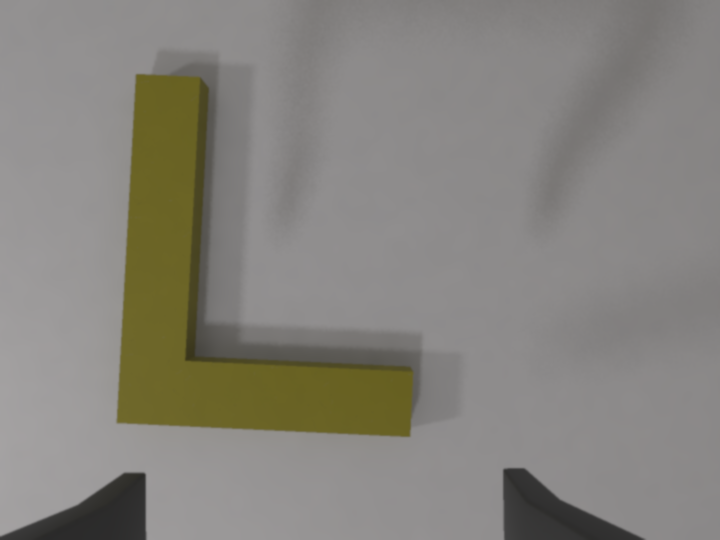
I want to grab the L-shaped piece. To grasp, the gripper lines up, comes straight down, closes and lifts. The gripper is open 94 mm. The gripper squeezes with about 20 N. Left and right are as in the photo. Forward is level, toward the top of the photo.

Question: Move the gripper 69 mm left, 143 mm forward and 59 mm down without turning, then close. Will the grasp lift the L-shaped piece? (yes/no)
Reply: yes
